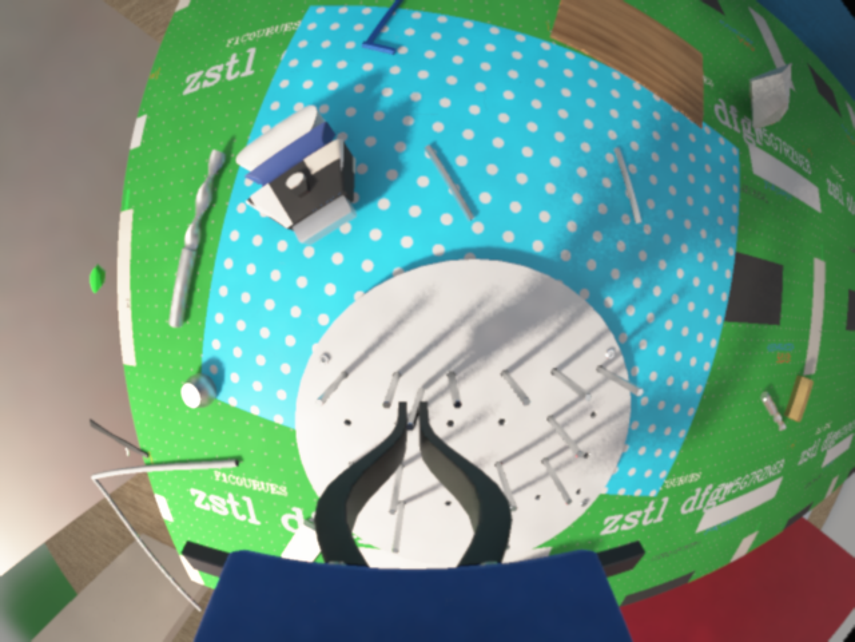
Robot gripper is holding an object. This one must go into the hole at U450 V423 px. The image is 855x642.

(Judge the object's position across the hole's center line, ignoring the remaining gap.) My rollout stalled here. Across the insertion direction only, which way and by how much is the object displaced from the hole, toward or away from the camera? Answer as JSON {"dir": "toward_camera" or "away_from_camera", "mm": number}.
{"dir": "toward_camera", "mm": 21.2}

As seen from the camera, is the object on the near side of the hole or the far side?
near

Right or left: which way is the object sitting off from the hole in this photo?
left

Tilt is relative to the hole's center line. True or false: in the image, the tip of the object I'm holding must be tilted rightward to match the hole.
False

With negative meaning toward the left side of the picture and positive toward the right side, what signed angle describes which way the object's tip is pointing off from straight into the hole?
+4°

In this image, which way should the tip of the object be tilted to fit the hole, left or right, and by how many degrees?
Left, 4 degrees
